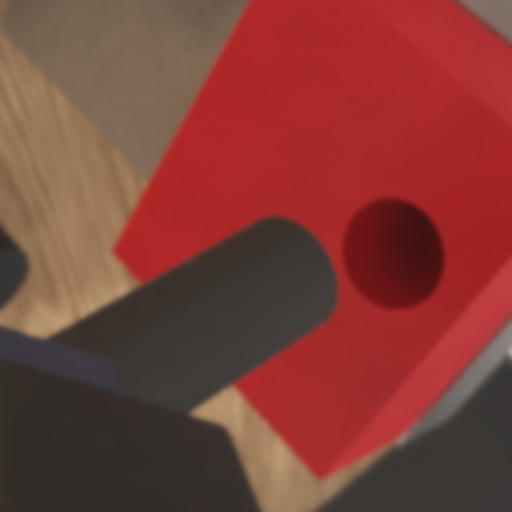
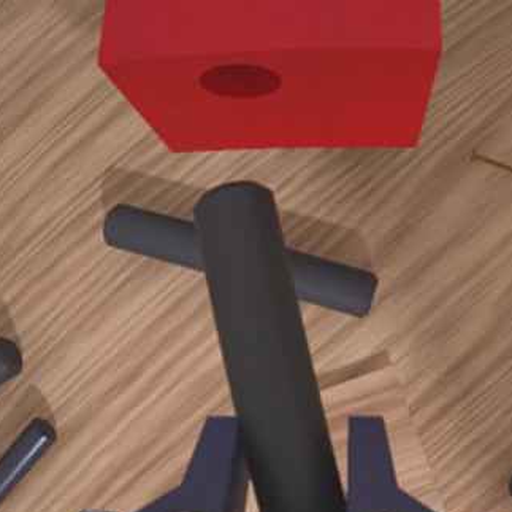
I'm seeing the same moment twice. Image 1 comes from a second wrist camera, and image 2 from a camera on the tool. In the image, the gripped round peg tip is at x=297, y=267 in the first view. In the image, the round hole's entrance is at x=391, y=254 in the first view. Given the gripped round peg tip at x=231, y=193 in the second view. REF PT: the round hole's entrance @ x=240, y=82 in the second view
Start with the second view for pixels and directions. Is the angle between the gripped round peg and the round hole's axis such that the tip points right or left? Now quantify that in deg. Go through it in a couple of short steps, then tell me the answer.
Tip at x=231, y=193
50 mm back along its center line: x=288, y=449
If it were straight, that would be at x=229, y=454
The difference has a component of 58.3 px right
At about 5.34 px/mm, that's 58.3 / 5.34 = 10.9 mm
Its back end leans asin(10.9 / 50) = 13° that way, so its tip points left
So: Left, 13°

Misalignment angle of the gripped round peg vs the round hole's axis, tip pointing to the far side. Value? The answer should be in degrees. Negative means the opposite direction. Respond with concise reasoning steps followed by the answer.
If it were straight, the gripped round peg would be seen about 75° from end-on
It's seen about 69° from end-on
Its back end leans 75 - 69 = 6° to the near side, so its tip points to the far side
So: +6

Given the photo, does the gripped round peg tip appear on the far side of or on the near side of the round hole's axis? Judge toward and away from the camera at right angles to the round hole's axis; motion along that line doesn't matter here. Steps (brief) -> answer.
The second view: tip at x=231, y=193, round hole at x=240, y=82
The first view: tip at x=297, y=267, round hole at x=391, y=254
Let g be the gap along the axis, d the offset away from the second view's camera, and s the offset to the right in the second view
s ≈ -0.9 mm
In the second view it looks 21.7 mm out along the axis: 0.91 g + 0.42 d = 21.7
In the first view it looks -2.2 mm across the axis (down is positive): -0.94 d + 0.35 s = -2.2
Solving: g = 22.9 mm, d = 2.0 mm
So: Far side
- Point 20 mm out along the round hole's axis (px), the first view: x=314, y=279
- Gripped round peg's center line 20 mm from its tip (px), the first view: x=194, y=330
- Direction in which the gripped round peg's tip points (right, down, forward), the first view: [0.73, -0.41, 0.55]
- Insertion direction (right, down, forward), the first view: [0.70, -0.21, 0.69]
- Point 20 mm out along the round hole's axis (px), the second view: x=236, y=176
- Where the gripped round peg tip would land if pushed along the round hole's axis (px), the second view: x=235, y=85
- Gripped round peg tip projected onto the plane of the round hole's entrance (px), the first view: x=387, y=240

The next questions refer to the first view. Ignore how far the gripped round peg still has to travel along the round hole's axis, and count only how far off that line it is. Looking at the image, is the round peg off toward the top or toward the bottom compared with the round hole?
It's off toward the top of the image.

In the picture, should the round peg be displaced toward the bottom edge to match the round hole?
Yes

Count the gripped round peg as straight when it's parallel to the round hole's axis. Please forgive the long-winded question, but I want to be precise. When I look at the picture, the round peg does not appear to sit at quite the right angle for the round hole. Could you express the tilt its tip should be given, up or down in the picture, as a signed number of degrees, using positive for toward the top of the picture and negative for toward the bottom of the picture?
-10°

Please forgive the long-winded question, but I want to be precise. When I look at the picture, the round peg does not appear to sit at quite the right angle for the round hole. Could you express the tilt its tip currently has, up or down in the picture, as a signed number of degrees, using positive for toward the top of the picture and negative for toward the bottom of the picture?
+10°
